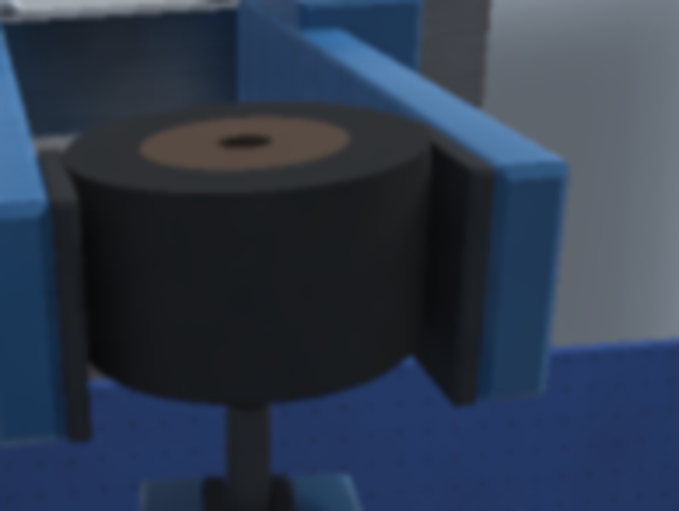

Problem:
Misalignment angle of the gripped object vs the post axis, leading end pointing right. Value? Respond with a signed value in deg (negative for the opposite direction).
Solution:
1.4
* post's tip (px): (247, 401)
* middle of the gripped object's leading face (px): (249, 338)
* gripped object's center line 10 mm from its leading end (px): (246, 239)
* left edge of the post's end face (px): (224, 401)
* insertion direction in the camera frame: [0.04, 0.88, 0.47]
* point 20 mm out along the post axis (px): (247, 203)
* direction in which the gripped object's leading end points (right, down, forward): [0.07, 0.88, 0.47]
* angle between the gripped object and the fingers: 90.1°
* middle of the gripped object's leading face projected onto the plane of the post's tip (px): (249, 400)
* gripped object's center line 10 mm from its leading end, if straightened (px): (249, 238)
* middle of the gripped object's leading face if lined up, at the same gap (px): (247, 339)
